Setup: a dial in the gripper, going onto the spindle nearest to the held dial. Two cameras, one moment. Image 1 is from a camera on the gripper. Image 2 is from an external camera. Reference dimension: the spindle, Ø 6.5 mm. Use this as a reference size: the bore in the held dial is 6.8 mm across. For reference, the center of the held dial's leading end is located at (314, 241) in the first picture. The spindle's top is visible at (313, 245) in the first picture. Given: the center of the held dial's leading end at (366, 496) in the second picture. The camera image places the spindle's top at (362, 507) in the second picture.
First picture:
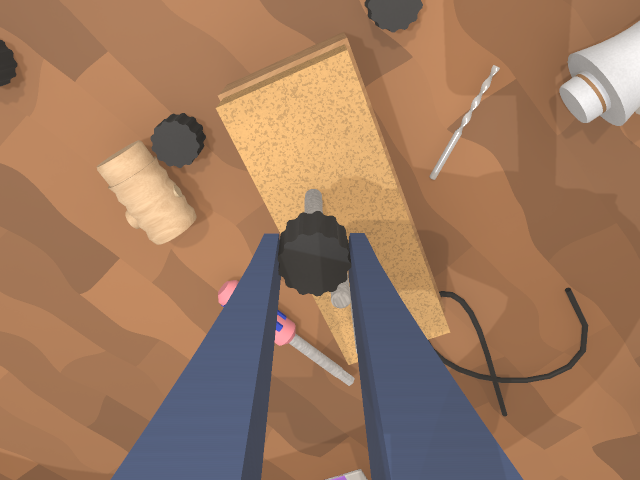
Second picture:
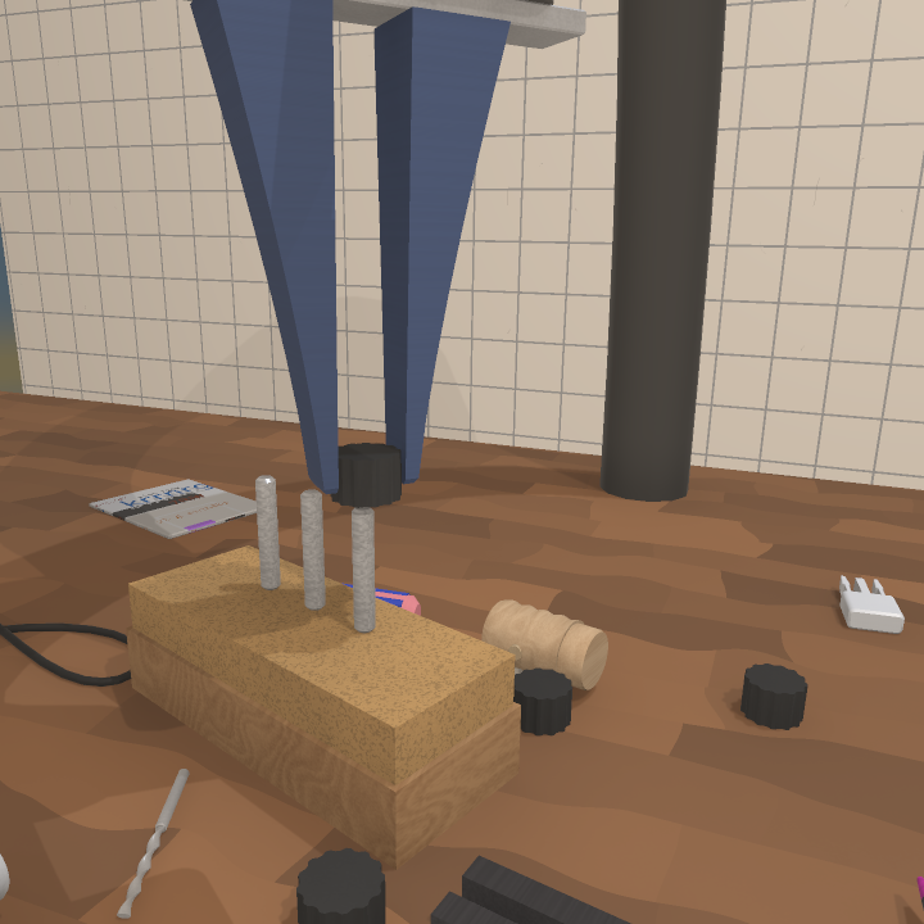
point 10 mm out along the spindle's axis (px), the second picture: (361, 475)
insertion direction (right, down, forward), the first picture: [-0.01, -0.47, 0.88]
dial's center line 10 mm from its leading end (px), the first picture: (314, 259)

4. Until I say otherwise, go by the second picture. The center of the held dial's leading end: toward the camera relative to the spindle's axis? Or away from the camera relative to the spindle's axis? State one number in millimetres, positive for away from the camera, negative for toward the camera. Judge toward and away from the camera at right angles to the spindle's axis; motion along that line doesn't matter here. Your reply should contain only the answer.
-3.6
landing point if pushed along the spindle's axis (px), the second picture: (366, 511)
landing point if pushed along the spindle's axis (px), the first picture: (314, 234)
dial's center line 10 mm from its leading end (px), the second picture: (365, 463)
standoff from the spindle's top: 4.5 mm
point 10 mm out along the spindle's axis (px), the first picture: (313, 262)

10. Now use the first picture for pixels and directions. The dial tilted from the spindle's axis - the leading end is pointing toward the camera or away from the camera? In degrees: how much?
0°
